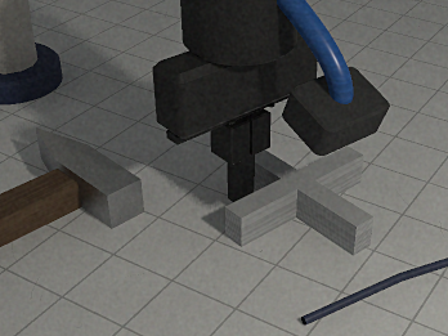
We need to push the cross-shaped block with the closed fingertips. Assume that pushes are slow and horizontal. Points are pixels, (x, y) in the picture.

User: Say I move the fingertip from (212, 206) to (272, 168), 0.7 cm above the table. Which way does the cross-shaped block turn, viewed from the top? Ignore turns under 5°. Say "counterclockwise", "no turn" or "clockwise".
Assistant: clockwise

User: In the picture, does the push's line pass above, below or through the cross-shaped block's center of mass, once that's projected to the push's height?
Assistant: Above it

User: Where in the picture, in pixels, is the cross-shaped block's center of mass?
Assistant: (297, 193)
